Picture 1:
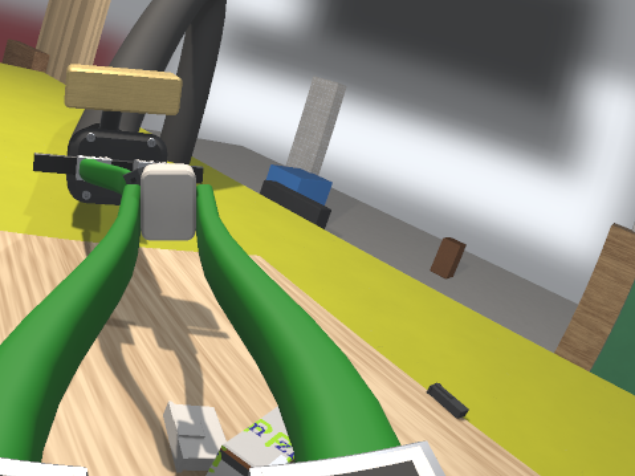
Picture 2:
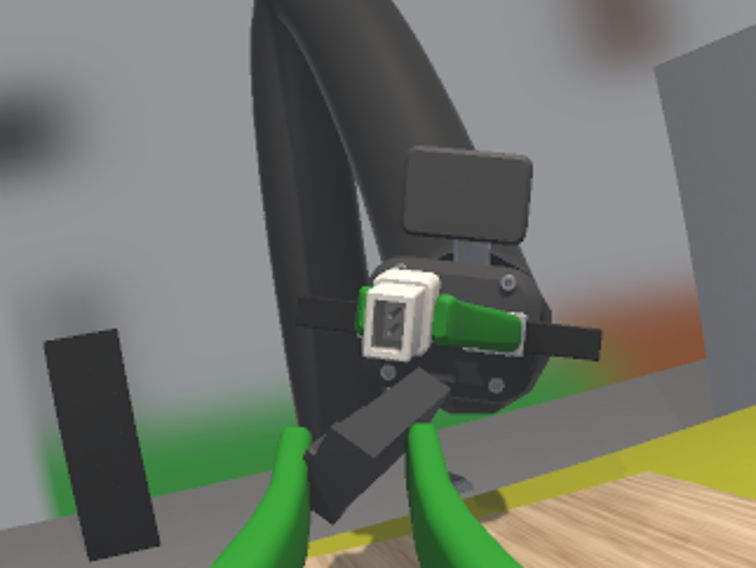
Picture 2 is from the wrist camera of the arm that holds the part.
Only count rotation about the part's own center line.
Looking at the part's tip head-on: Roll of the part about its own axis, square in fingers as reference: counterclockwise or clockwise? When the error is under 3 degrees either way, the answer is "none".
counterclockwise
